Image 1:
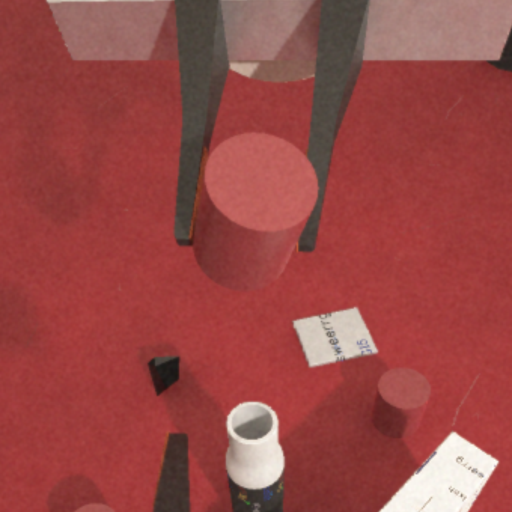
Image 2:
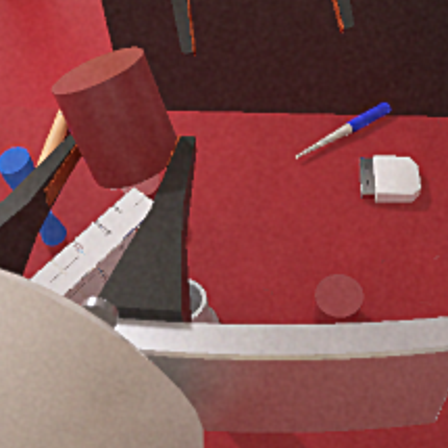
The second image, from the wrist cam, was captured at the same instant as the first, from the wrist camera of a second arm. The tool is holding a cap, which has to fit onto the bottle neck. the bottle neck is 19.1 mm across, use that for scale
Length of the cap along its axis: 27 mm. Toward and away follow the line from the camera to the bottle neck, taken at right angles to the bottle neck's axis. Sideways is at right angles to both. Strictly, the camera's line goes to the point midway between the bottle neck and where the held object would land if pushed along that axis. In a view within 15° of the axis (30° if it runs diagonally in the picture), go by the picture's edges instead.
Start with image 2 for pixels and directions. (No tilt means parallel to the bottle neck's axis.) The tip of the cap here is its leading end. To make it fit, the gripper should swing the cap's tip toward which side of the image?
Left
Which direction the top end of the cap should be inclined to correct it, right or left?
It should be inclined to the right.
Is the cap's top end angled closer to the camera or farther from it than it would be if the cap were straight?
It's angled farther from the camera.
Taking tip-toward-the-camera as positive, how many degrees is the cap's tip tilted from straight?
21 degrees
